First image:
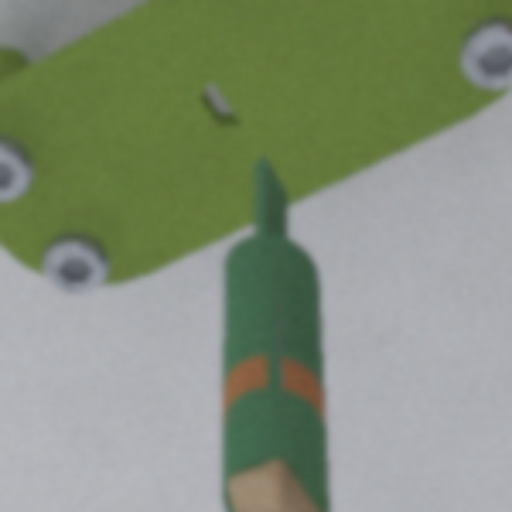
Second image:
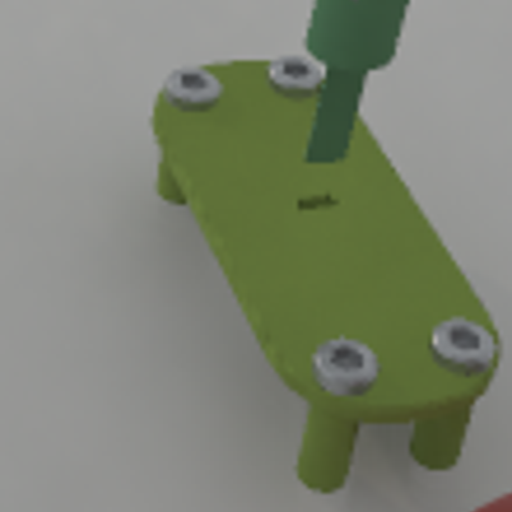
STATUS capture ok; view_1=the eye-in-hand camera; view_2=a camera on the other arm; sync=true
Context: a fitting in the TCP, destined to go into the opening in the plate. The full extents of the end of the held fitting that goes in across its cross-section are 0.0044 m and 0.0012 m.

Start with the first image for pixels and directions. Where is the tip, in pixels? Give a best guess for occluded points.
(269, 176)
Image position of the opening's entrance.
(218, 108)
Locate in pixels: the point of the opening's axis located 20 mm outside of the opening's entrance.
(223, 259)
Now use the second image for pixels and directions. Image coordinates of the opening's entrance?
(317, 202)
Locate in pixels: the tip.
(322, 158)
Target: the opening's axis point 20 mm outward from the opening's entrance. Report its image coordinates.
(348, 47)
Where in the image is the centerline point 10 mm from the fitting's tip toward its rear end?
(342, 78)
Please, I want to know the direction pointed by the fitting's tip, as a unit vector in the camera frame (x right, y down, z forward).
[-0.15, 0.83, 0.53]
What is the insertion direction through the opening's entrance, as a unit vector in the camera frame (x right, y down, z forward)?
[-0.10, 0.83, 0.55]
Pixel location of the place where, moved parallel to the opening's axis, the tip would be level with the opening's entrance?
(308, 226)
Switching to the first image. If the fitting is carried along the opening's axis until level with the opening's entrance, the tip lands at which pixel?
(265, 111)
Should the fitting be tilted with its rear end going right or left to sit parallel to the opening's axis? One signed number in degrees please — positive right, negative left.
+1
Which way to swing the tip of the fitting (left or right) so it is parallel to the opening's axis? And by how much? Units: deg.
left, 1°
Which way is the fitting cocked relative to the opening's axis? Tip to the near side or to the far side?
far side
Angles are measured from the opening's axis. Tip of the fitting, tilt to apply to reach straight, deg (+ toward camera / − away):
2°
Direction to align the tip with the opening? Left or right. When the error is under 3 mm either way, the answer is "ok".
left
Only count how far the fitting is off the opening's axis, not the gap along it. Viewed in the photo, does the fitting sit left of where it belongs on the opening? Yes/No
No
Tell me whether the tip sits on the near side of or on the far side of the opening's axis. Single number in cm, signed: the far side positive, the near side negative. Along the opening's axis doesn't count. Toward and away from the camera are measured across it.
+0.1
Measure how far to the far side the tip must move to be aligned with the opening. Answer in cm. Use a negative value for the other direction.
-0.1
